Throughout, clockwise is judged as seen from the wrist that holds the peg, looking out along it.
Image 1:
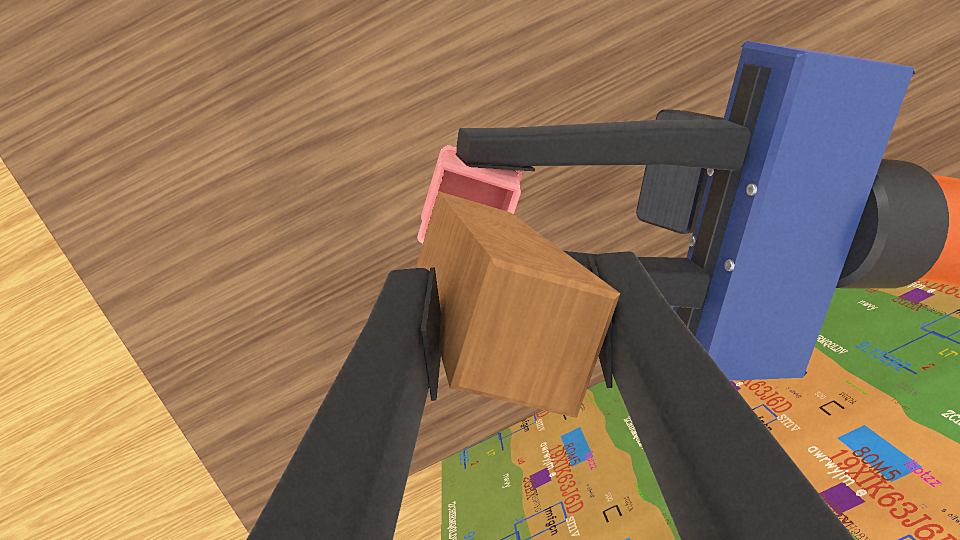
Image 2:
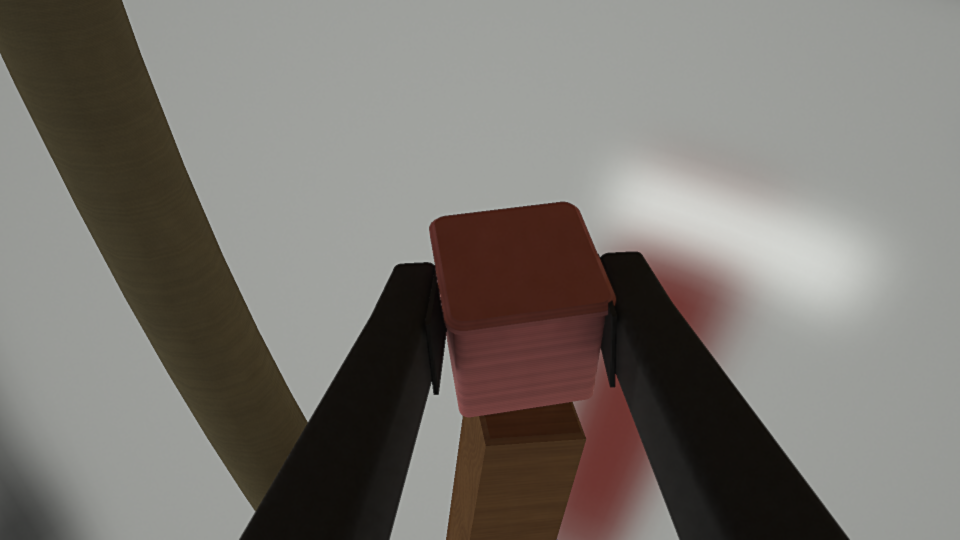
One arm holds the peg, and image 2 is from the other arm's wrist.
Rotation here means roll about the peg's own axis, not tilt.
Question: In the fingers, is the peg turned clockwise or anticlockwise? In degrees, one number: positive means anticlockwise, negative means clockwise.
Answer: -22
